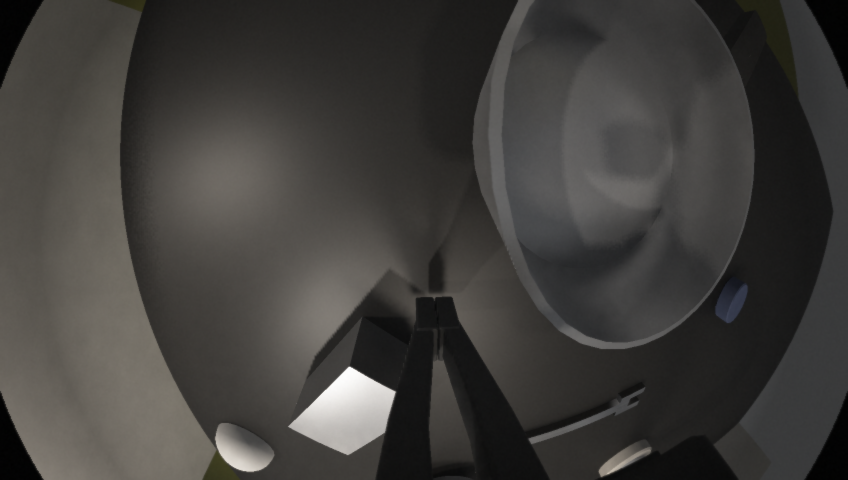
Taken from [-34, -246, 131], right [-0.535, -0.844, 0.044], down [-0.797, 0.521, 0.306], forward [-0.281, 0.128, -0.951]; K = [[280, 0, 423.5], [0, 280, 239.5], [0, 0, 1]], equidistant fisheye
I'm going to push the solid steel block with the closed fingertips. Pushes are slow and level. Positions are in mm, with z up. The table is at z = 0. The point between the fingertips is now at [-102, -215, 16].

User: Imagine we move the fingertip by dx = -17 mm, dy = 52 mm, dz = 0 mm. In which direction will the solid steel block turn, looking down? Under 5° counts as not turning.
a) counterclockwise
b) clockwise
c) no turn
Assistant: c

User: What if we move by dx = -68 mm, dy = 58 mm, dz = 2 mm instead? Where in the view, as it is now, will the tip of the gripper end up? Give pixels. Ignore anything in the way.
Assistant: [412, 423]
